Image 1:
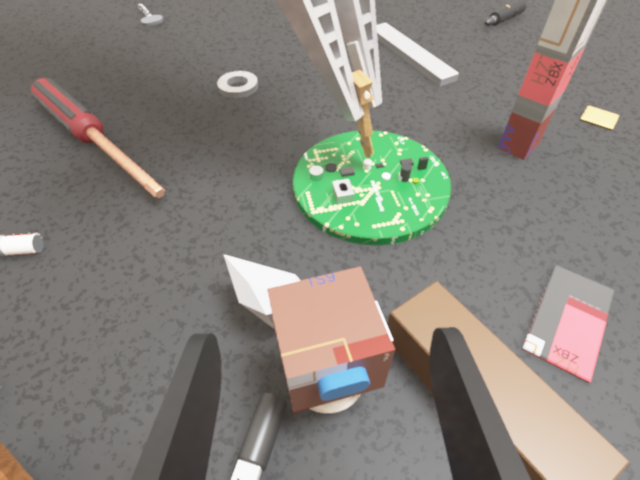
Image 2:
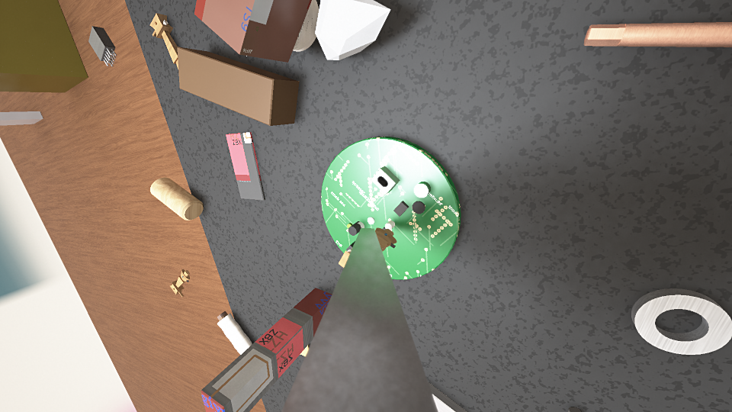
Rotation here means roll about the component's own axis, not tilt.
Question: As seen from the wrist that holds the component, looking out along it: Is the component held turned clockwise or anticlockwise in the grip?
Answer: clockwise
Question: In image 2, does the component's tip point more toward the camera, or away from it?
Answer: away
